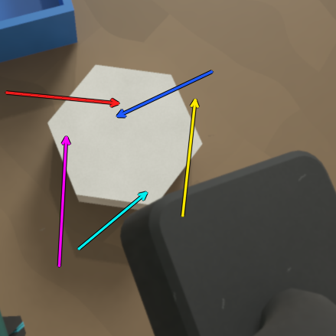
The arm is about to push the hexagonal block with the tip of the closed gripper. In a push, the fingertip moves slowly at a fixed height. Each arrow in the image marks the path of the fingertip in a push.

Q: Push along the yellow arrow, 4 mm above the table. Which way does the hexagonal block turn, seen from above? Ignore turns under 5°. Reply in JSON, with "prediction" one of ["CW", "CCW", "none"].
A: {"prediction": "CCW"}
